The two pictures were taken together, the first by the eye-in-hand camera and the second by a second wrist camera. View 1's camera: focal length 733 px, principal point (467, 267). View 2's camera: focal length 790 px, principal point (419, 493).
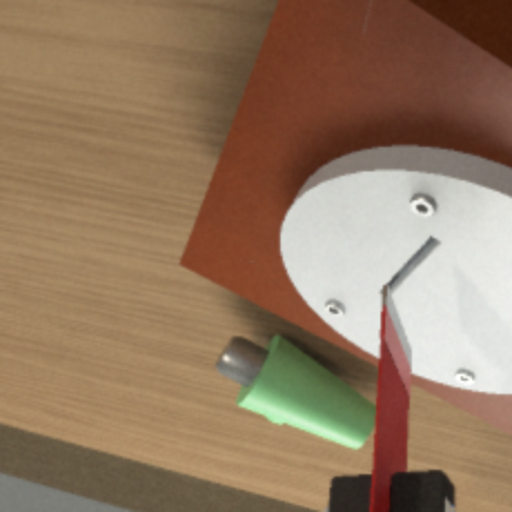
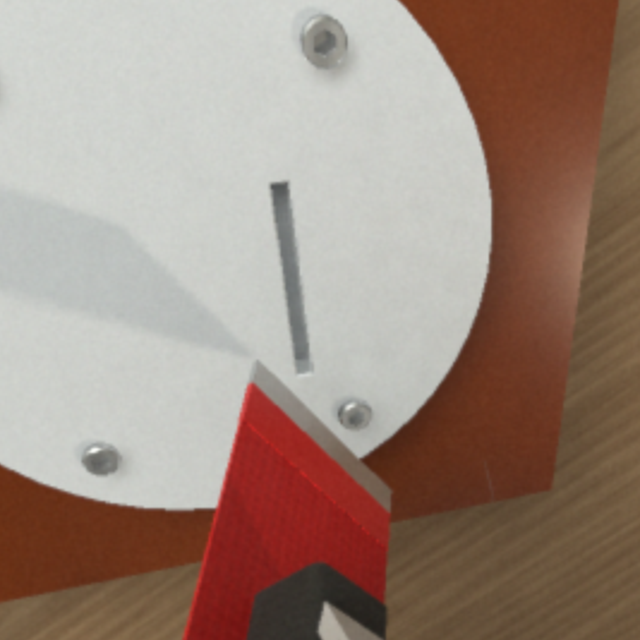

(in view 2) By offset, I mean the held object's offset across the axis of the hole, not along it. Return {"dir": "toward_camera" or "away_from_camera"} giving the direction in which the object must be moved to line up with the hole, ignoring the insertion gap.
{"dir": "toward_camera"}

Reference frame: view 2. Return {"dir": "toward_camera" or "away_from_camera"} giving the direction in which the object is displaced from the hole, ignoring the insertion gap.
{"dir": "away_from_camera"}

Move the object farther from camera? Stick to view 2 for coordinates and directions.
No

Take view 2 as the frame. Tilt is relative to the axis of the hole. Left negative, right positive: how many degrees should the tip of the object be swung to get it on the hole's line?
-16.6°

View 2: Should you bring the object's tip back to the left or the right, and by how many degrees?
The left, 16.6°

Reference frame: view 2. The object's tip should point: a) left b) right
a

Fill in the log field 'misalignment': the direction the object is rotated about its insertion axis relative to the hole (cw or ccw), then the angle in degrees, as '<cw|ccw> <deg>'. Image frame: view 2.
ccw 34.1

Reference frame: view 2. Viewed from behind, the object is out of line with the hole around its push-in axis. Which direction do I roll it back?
Clockwise

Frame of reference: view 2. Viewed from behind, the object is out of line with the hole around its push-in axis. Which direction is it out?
Counterclockwise
